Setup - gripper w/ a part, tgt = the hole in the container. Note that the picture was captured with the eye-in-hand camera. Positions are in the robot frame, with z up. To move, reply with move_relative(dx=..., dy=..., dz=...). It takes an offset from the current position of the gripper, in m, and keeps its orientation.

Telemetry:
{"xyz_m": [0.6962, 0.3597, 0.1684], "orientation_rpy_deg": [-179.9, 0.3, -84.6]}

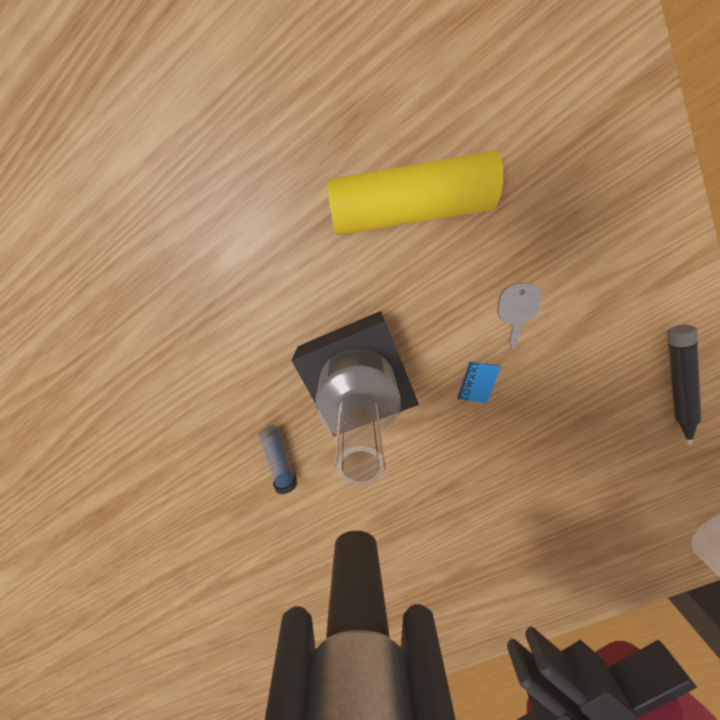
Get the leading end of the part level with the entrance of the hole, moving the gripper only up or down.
move_relative(dx=0.0000, dy=0.0000, dz=-0.0375)
